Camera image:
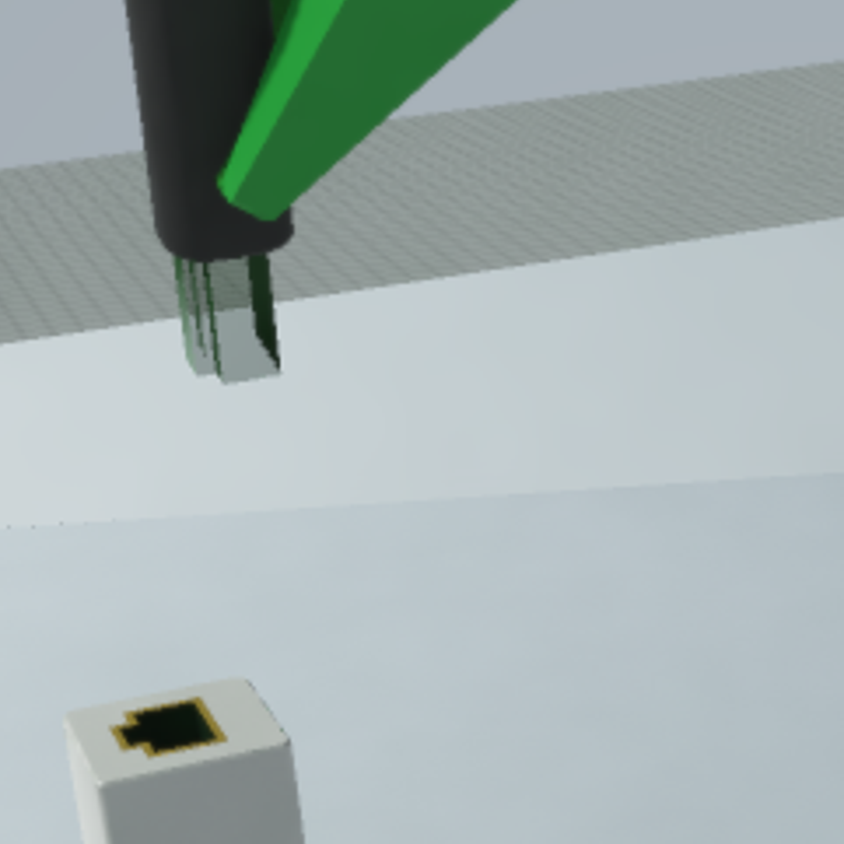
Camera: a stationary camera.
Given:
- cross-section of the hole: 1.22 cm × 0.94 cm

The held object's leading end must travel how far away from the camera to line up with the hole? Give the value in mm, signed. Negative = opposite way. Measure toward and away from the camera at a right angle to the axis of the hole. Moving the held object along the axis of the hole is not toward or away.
-11
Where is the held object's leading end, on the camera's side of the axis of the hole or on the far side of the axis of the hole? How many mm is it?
11 mm to the far side
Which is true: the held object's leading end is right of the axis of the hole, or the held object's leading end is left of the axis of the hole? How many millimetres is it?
13 mm right
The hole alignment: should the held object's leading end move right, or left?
Left
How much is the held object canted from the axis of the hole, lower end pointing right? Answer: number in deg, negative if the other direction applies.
-1
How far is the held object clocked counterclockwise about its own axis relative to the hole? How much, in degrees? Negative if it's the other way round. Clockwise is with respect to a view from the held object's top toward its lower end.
-1
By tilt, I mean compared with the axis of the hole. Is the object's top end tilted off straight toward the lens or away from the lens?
Toward the lens, 8 degrees.
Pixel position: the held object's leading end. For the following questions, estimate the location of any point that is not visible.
[239, 360]
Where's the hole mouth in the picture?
[174, 726]
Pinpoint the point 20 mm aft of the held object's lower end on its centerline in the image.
[219, 192]
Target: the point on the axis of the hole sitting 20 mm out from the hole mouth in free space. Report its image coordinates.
[149, 563]
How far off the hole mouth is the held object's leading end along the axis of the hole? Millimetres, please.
39 mm
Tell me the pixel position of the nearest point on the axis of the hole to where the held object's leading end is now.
[124, 401]
